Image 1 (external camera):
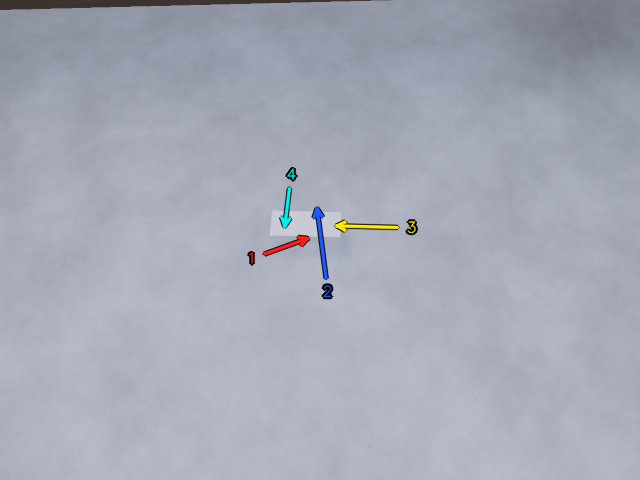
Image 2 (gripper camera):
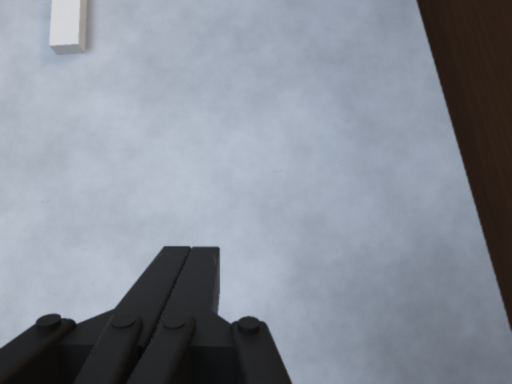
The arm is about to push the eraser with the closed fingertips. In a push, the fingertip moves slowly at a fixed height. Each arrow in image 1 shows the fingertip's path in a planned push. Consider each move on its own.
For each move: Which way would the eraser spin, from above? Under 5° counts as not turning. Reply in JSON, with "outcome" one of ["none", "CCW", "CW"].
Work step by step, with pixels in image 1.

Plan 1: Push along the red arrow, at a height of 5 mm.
Center of mass: (306, 227)
Path: (264, 253) to (307, 238)
Looking along the push, its line passes 10 mm right of the center of mass.
The fingertip meets that side 66° from head-on, so it slides along it, and the force ends up near the center of mass.
Answer: {"outcome": "none"}

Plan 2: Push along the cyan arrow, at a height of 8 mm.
Center of mass: (306, 227)
Path: (289, 188) to (284, 226)
Looking along the push, its line passes 18 mm right of the center of mass.
Pushing on the right turns it counterclockwise.
Answer: {"outcome": "CCW"}

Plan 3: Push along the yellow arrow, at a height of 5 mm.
Center of mass: (306, 227)
Path: (397, 227) to (336, 225)
Looking along the push, its line passes 3 mm right of the center of mass.
That leaves almost no lever to turn it.
Answer: {"outcome": "none"}
